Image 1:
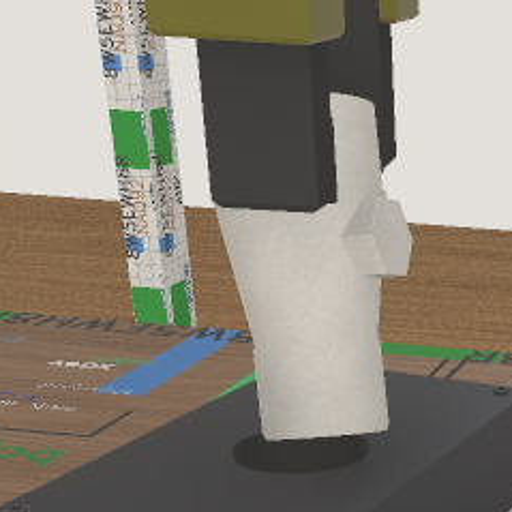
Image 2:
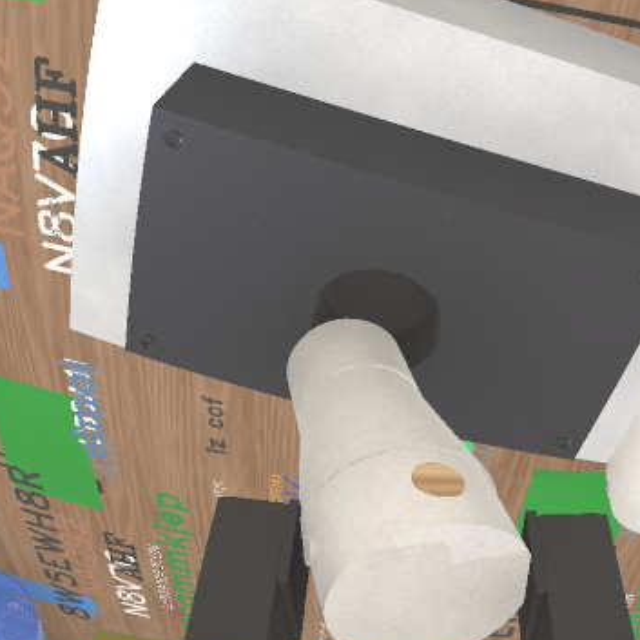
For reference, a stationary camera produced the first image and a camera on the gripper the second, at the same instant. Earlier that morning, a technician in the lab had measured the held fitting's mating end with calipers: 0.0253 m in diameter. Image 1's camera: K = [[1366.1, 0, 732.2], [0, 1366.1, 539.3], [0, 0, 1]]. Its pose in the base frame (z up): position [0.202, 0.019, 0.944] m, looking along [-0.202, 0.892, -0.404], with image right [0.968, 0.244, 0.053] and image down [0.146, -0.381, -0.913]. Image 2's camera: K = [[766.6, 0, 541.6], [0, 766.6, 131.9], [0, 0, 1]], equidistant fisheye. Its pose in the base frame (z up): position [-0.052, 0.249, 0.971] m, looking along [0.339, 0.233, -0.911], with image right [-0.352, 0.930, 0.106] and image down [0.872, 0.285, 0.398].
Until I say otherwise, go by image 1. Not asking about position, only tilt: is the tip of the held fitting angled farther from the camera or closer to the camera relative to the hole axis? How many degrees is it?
18° closer

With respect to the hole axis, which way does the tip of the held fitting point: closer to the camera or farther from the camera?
closer

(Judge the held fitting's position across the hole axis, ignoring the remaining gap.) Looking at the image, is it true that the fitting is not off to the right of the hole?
No

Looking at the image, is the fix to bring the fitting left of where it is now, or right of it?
The fix is to bring it left.

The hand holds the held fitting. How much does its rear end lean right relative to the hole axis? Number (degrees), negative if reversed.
-2

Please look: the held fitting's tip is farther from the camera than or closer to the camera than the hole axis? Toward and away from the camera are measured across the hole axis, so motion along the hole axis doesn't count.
closer

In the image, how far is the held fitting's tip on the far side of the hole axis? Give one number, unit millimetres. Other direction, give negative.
-8.5
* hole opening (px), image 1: (301,449)
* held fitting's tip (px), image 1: (327,434)
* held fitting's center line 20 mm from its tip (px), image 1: (316,337)
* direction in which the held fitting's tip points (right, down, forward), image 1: [0.07, 0.99, 0.13]
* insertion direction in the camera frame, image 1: [-0.05, 0.91, 0.40]
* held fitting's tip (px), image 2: (344,366)
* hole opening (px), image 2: (376,324)
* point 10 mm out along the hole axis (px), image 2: (372,353)
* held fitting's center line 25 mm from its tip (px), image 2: (369,437)
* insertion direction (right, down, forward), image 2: [-0.11, -0.40, 0.91]
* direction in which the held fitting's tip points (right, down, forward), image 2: [-0.40, -0.28, 0.87]
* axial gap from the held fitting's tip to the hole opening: 6.0 mm
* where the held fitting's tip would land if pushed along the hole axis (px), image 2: (346,348)
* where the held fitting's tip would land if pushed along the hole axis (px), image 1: (329,461)
